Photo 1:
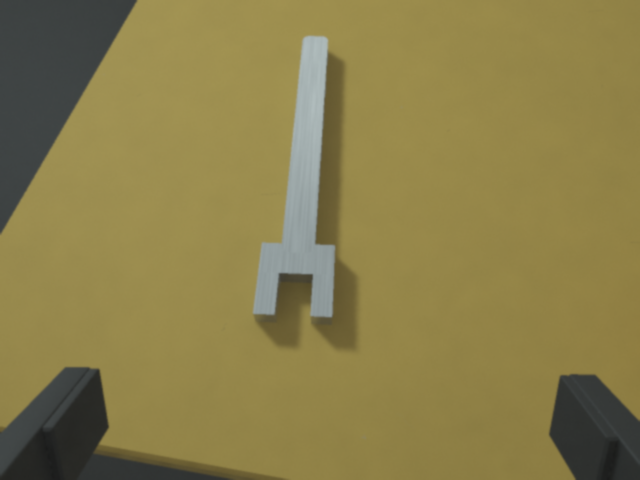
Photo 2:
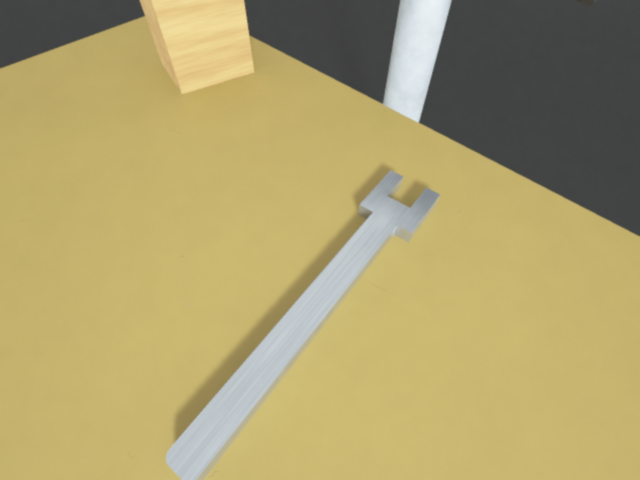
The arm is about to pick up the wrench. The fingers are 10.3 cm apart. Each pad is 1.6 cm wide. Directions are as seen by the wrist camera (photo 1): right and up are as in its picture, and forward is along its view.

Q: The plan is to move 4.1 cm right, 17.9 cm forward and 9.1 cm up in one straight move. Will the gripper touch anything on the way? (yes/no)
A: yes
